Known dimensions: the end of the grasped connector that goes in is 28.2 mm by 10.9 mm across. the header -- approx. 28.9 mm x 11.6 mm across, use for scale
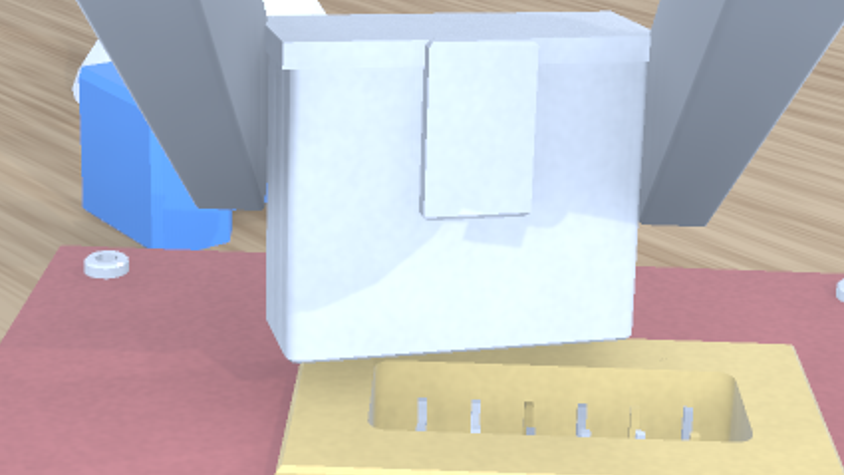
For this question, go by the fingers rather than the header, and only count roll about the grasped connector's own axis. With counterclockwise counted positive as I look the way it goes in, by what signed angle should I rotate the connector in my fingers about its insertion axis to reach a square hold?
-16°
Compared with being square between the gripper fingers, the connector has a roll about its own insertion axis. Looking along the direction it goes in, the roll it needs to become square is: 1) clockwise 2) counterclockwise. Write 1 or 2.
1
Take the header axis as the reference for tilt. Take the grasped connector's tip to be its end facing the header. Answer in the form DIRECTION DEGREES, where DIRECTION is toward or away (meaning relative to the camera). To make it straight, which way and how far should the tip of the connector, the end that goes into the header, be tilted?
away 5
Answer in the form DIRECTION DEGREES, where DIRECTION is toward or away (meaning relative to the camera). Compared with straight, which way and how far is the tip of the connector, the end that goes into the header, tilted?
toward 5
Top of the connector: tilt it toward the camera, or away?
Toward
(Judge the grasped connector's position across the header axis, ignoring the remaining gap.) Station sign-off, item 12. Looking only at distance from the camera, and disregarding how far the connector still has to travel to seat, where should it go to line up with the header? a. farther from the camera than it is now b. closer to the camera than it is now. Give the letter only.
b
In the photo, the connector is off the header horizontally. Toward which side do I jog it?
The right side
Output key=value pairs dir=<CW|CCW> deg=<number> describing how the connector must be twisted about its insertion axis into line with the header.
dir=CW deg=16
